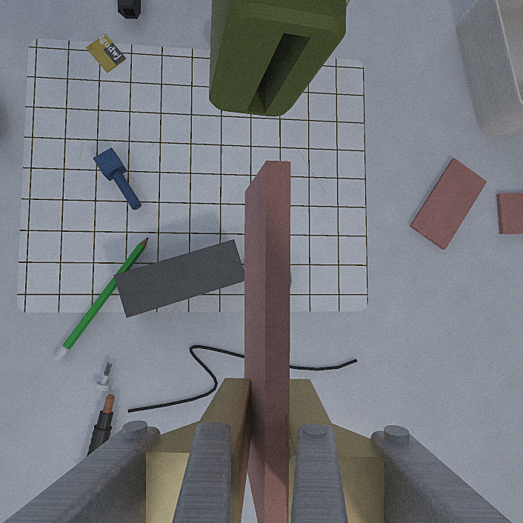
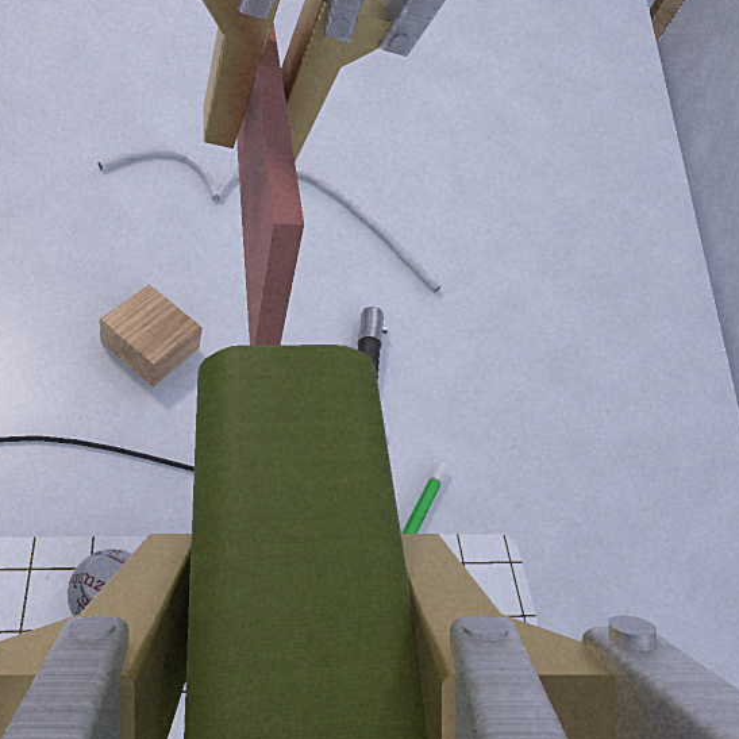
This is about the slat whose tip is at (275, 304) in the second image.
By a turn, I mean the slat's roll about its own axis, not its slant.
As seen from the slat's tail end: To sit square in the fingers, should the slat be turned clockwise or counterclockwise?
Counterclockwise
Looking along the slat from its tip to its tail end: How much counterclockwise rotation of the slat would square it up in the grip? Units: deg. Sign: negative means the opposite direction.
-10
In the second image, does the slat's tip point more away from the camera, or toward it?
Toward
